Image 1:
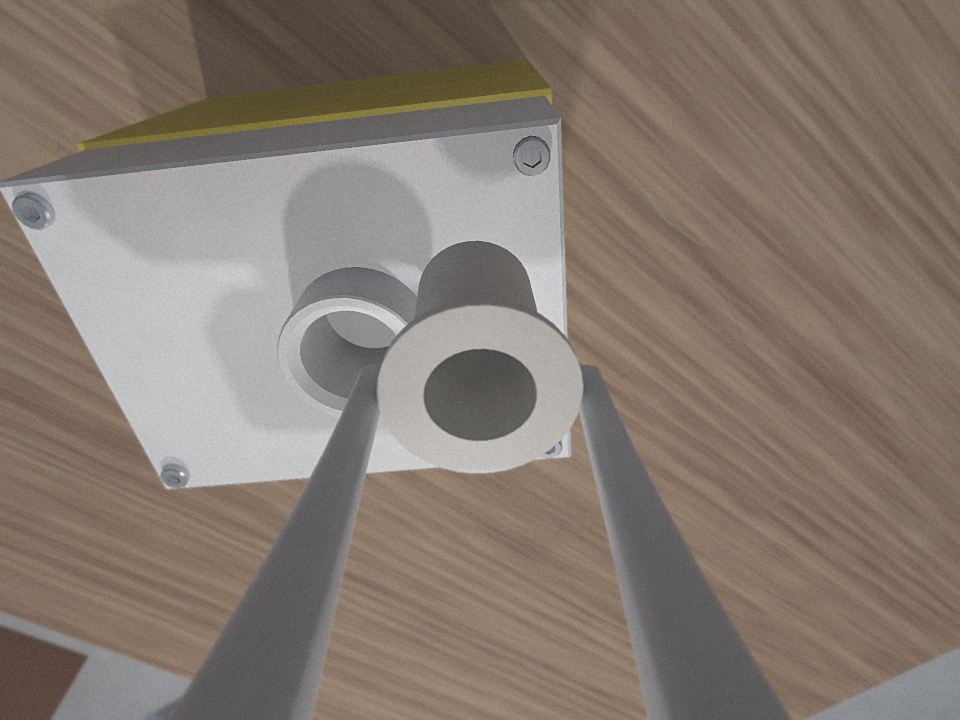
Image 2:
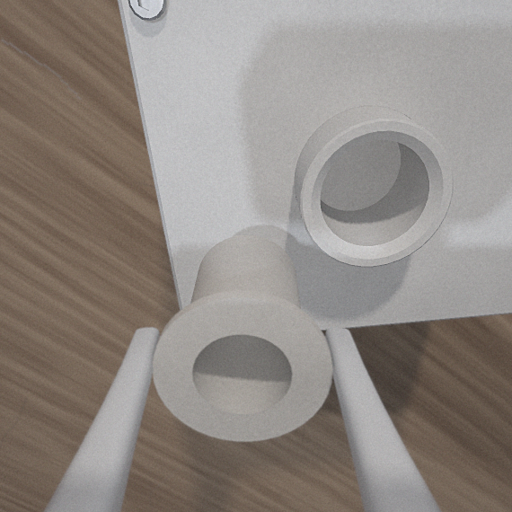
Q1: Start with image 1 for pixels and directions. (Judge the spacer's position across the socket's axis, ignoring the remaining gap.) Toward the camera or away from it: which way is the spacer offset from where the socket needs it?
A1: Toward
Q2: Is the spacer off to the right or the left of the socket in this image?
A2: The right
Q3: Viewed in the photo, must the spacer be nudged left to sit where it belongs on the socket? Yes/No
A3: Yes
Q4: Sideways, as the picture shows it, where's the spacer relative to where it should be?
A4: Too far right
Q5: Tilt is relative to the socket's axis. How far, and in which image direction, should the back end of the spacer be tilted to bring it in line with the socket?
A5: 2° to the left
